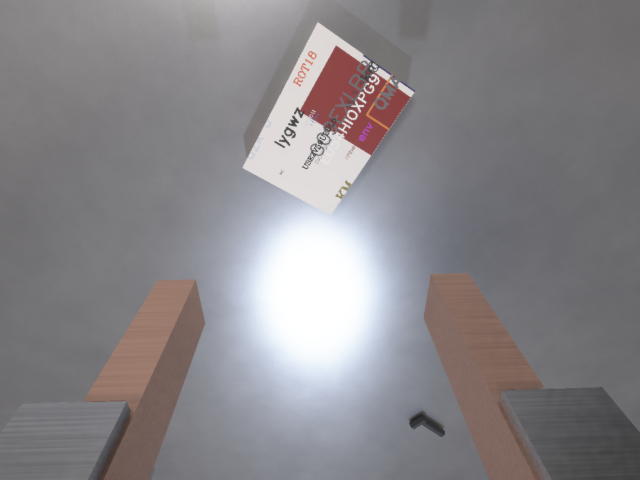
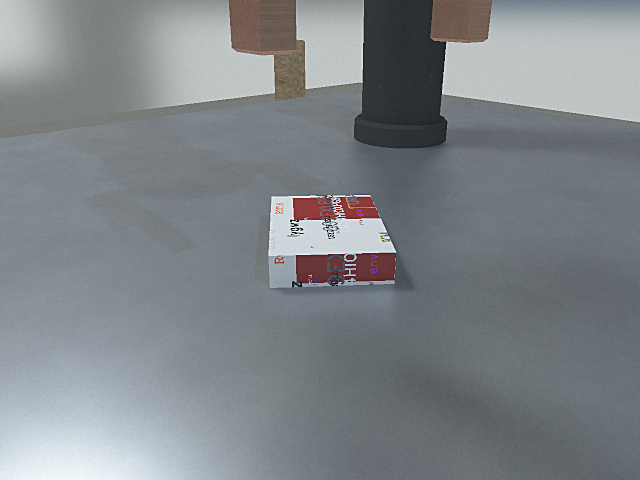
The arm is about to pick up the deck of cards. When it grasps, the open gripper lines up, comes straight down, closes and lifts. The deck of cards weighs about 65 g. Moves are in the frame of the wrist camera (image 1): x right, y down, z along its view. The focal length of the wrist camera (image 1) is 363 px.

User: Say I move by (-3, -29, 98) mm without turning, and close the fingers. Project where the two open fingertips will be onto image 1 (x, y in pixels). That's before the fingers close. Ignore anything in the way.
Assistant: (245, 230) and (377, 228)

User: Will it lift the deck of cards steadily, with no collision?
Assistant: No
